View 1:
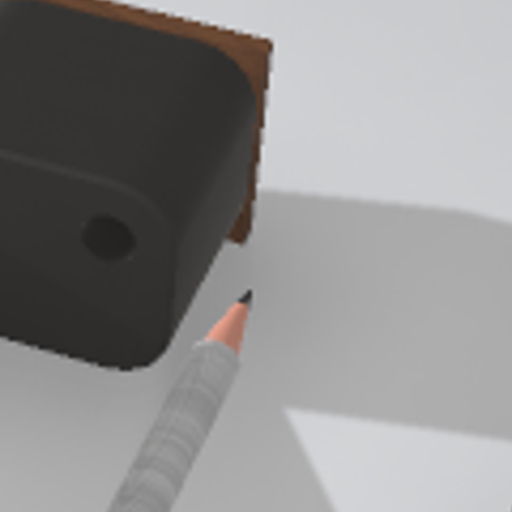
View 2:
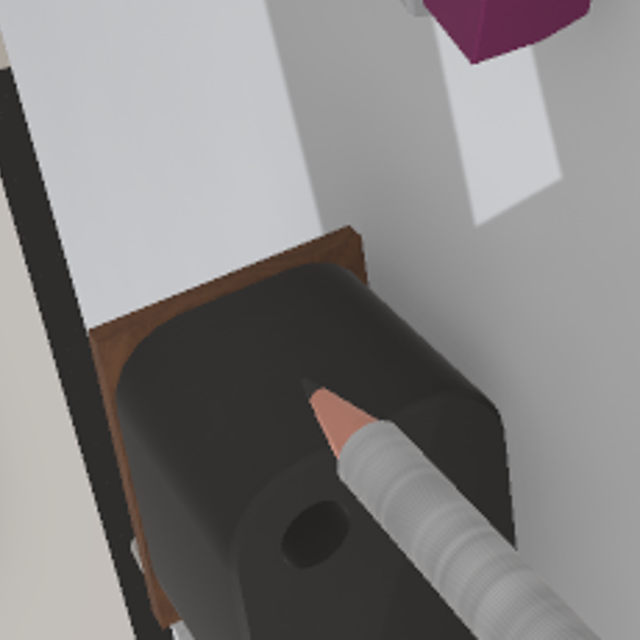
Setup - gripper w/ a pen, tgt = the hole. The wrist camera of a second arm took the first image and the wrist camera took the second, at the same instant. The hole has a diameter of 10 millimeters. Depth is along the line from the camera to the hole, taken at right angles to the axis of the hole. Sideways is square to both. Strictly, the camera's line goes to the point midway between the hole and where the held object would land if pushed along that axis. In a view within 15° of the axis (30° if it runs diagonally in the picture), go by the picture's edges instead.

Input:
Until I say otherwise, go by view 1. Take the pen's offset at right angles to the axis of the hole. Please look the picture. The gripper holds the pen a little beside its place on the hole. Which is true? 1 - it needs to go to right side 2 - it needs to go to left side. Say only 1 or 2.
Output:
2
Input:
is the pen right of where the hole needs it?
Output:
yes
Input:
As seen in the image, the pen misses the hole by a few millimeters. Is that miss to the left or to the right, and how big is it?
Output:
To the right, 25 mm
